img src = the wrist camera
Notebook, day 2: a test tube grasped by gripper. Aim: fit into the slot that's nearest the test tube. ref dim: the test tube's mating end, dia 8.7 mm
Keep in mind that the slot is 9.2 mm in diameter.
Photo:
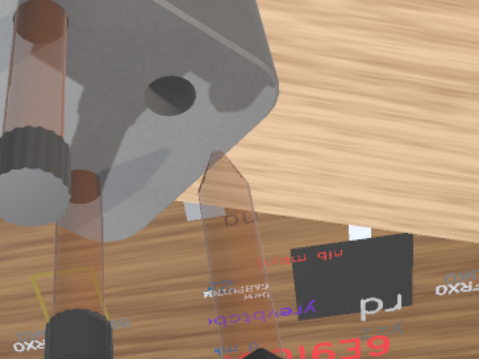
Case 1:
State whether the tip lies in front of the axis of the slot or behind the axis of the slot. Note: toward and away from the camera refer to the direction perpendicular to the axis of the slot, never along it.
behind
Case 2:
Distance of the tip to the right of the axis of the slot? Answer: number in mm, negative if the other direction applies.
6.7
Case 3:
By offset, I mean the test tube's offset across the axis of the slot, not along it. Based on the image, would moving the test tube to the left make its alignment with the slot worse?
No
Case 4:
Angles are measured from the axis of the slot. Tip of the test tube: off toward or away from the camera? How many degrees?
Toward, 8°
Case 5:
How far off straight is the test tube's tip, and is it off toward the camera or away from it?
8°, toward the camera
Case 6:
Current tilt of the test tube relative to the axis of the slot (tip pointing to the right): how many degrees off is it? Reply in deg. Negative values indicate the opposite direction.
0
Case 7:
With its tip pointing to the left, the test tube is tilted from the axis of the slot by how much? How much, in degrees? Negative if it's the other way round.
0
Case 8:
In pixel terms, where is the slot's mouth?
(170, 96)
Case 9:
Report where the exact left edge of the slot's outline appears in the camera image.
(144, 99)
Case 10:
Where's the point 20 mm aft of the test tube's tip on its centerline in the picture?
(234, 252)
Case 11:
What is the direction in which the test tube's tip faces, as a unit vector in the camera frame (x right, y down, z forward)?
[-0.04, -0.69, 0.73]
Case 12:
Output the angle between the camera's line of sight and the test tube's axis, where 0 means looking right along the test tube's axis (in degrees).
52
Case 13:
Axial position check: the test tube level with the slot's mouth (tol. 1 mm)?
no
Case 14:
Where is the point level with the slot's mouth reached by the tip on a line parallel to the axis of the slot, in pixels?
(212, 126)
